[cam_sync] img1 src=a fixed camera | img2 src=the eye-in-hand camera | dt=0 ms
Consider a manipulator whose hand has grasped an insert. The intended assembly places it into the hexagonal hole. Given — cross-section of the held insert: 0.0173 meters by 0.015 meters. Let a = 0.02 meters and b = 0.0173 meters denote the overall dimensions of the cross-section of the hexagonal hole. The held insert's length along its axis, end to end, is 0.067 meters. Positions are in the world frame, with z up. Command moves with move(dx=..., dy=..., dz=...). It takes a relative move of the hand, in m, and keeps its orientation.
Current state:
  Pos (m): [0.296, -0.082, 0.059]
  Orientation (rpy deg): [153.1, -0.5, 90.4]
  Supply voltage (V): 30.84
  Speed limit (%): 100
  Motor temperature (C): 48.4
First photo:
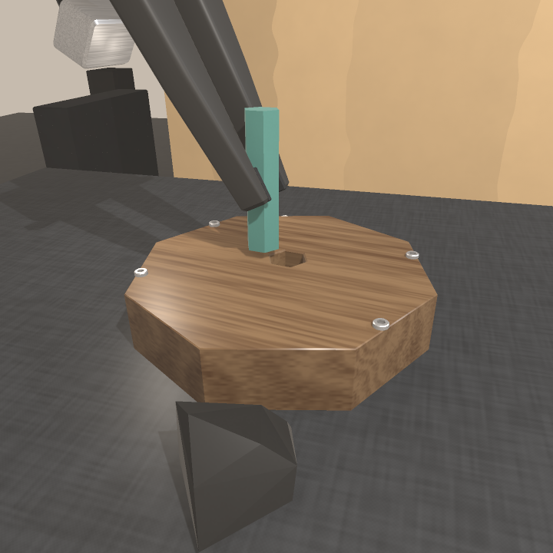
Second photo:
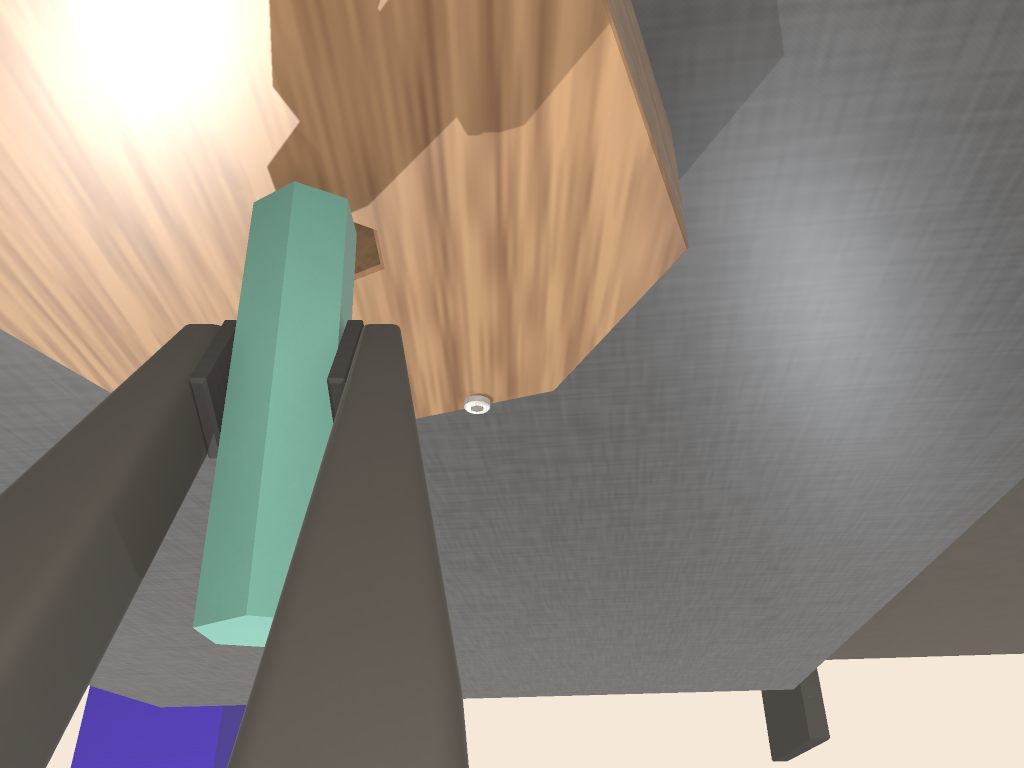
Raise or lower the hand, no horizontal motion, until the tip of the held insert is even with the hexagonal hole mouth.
move(dx=0.000, dy=0.000, dz=-0.004)

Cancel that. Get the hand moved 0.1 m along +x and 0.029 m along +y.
move(dx=0.100, dy=0.029, dz=0.000)
